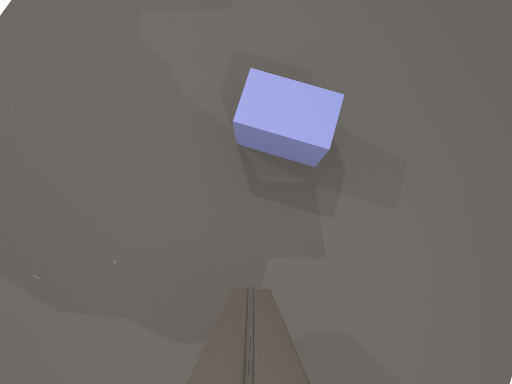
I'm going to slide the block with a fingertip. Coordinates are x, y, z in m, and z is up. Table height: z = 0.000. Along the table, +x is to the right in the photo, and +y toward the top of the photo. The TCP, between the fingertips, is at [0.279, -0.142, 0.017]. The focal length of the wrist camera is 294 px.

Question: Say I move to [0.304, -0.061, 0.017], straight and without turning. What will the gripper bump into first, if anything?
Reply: The block

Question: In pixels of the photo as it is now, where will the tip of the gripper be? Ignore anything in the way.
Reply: [320, 74]

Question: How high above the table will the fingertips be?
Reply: 0.017 m

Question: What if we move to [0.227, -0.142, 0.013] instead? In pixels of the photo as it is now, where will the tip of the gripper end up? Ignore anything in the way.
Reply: [93, 304]

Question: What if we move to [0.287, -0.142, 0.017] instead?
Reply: [274, 306]

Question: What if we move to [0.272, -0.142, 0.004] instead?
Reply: [232, 298]

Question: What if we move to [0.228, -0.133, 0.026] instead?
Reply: [76, 283]

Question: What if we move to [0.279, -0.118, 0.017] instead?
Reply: [250, 230]

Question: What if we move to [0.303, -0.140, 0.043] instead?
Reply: [354, 322]
